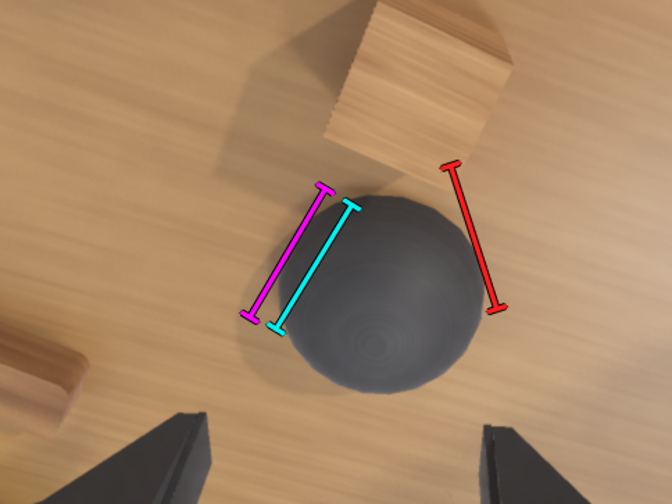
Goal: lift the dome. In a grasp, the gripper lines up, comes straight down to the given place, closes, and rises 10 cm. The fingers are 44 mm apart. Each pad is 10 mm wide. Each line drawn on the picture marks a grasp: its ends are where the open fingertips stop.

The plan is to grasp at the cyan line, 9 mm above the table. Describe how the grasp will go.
A finger hits the dome on the way in.
